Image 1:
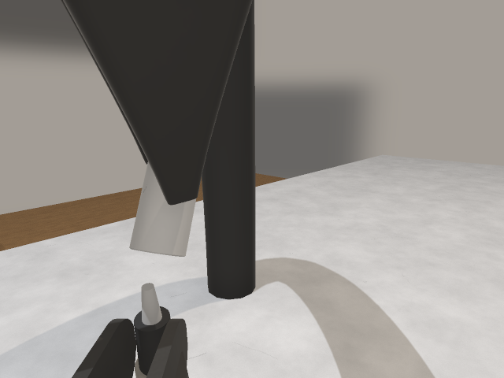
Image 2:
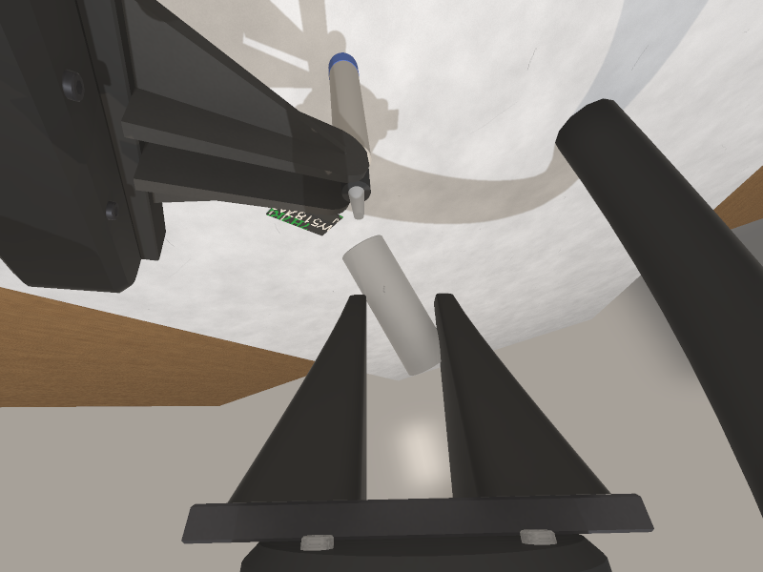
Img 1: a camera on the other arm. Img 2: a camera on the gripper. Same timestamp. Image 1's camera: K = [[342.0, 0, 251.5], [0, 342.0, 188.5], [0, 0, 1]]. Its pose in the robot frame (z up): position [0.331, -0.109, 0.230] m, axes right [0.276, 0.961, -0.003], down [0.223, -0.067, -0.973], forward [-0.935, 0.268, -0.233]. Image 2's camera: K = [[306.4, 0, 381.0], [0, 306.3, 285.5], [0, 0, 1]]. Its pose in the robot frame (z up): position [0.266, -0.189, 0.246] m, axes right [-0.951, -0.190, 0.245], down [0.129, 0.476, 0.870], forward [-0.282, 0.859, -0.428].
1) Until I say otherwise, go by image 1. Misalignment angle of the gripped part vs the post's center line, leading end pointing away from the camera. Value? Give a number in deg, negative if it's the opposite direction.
-29

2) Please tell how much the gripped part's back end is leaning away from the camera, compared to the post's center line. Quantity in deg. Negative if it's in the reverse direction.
29

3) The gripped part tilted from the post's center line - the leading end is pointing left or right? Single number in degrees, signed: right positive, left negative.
-19
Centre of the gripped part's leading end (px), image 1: (157, 252)
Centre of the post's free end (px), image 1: (147, 286)
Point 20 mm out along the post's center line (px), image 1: (138, 220)
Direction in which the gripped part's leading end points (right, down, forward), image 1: [-0.15, 0.97, -0.18]
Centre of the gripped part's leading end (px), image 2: (362, 247)
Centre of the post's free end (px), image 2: (358, 216)
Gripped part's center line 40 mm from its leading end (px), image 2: (426, 357)
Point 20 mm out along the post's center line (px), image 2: (364, 267)
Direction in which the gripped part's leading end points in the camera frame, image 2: [-0.50, -0.86, 0.06]
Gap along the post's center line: 1.0 cm
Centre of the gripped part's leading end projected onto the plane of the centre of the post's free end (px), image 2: (359, 224)
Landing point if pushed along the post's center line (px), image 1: (161, 282)
